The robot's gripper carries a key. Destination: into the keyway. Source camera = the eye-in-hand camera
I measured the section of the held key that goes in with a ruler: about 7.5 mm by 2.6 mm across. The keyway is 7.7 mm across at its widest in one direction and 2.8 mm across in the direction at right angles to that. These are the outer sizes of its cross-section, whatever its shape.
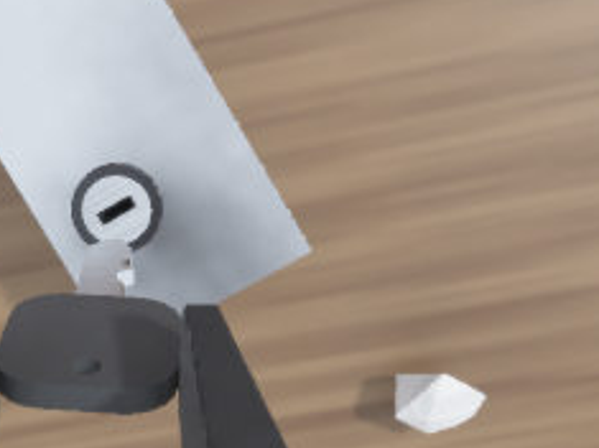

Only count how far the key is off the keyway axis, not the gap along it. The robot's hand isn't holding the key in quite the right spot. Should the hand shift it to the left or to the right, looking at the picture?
It should shift it to the left.
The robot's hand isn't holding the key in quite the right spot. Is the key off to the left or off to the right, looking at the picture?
It's off to the right.
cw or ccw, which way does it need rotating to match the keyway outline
ccw
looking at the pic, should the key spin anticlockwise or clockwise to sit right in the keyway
anticlockwise
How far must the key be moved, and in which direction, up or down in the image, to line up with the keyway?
1.0 mm down
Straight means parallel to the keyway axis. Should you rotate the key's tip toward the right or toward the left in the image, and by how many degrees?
Toward the left, 2°
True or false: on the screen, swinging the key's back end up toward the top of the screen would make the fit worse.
False
